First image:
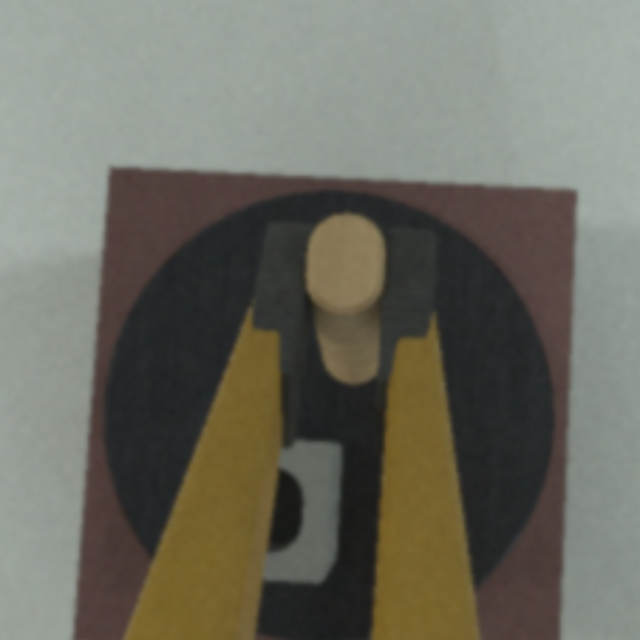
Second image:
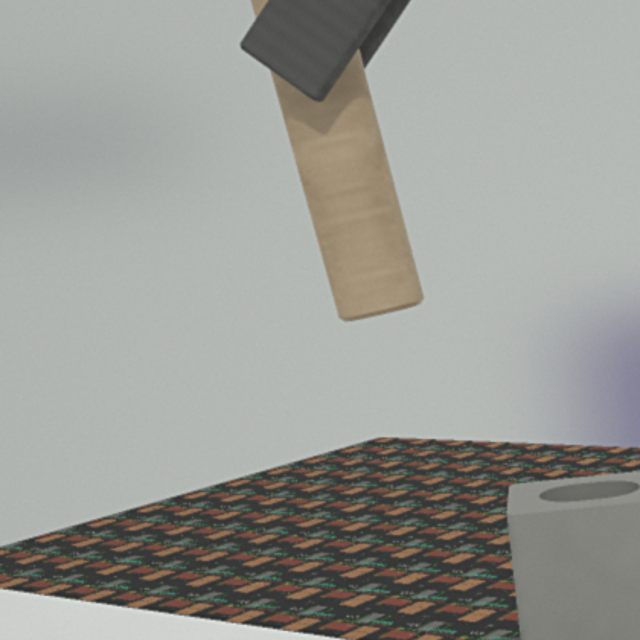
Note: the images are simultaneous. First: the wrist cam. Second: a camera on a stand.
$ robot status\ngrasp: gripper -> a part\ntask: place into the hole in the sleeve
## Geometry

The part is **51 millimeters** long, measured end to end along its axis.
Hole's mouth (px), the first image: (270, 509)
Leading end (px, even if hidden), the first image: (354, 343)
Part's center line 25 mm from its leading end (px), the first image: (350, 308)
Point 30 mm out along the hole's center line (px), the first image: (252, 519)
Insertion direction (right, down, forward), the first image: [0.03, 0.13, 0.99]
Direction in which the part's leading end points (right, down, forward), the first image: [0.02, 0.26, 0.97]
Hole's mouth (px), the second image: (589, 491)
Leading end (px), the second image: (383, 312)
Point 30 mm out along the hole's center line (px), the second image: (569, 284)
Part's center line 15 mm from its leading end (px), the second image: (356, 212)
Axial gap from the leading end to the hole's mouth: 27.2 mm
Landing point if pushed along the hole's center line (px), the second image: (405, 489)
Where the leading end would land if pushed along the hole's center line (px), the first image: (360, 352)

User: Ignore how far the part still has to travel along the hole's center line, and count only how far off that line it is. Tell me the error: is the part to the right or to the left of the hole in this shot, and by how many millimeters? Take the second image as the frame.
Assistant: To the left, 27.0 millimeters

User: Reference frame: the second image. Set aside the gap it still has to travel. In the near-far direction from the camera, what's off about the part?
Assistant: It's too far from the camera.

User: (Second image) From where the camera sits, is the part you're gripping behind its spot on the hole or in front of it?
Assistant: Behind

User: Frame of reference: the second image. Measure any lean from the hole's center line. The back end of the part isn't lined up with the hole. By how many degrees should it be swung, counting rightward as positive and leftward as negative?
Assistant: +7.9°

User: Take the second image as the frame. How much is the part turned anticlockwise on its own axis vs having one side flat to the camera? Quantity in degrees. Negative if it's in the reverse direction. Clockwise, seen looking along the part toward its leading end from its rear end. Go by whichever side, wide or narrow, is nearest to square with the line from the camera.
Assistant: -7.2

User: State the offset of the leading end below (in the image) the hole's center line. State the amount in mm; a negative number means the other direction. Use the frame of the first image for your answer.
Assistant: -27.0
